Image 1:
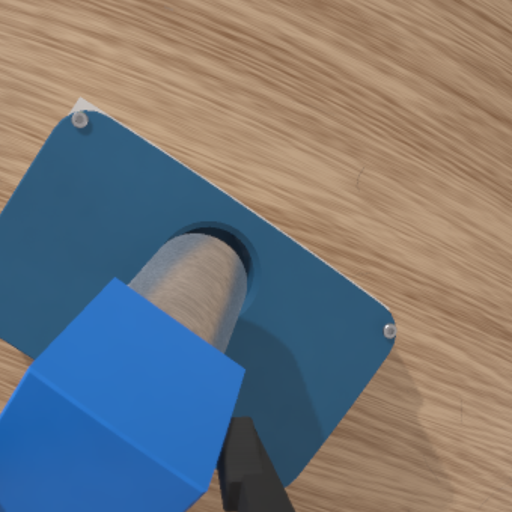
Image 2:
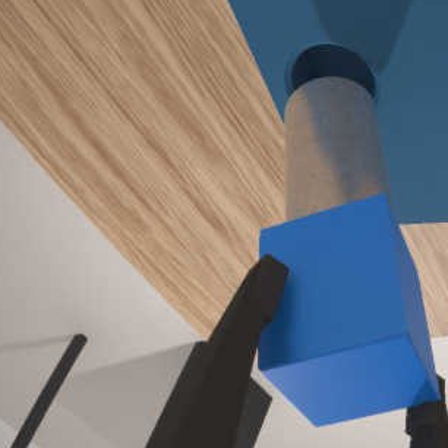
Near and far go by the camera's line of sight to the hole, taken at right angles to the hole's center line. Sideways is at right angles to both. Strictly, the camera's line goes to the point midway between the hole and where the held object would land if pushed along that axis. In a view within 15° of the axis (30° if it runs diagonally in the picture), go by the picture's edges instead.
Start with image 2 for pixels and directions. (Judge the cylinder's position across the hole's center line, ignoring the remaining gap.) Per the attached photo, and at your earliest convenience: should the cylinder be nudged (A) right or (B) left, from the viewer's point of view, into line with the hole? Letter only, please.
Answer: B
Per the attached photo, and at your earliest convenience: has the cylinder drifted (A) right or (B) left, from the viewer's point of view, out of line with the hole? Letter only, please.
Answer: A
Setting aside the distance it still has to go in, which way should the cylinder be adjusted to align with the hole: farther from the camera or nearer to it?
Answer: Nearer
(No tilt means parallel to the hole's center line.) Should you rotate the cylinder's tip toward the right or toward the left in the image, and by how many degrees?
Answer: Toward the right, 19°
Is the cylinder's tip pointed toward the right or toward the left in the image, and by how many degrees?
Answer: Toward the left, 19°
